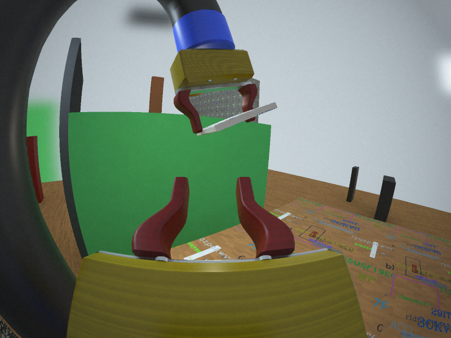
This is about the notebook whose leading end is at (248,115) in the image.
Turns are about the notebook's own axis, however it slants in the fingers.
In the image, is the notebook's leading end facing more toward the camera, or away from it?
Toward

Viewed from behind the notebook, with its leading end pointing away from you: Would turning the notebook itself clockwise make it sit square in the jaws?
No
